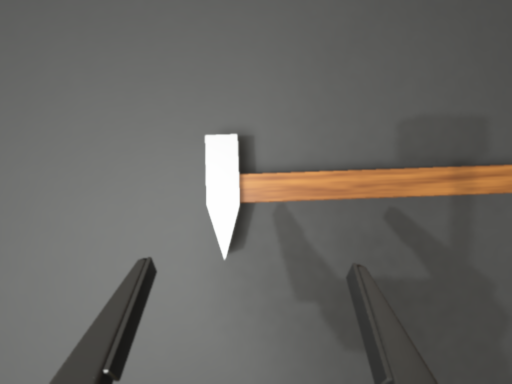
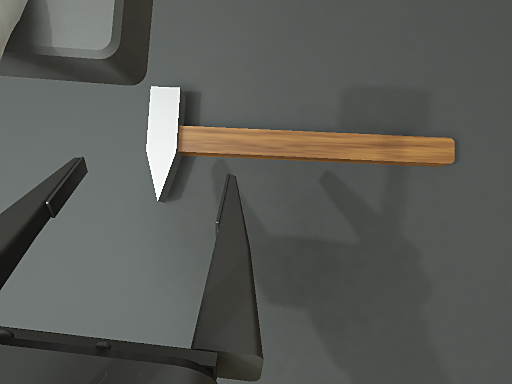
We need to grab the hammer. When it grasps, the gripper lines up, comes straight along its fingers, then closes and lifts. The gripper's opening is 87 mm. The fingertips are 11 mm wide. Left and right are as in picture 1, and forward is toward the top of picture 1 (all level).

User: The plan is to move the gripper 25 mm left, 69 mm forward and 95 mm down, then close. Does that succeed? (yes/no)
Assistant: yes

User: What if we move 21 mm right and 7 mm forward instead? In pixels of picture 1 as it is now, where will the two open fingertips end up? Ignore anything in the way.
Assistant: (201, 247) and (393, 253)

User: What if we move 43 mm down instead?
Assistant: (181, 249) and (323, 254)

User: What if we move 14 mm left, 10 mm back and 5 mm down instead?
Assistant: (127, 284) and (314, 290)

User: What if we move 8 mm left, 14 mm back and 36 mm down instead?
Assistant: (162, 275) and (312, 280)

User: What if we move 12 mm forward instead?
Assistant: (155, 237) and (348, 243)

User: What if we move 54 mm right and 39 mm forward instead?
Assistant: (275, 178) and (463, 184)

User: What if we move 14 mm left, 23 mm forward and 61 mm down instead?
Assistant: (169, 211) and (295, 215)

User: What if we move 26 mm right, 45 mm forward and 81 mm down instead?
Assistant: (230, 182) and (343, 186)
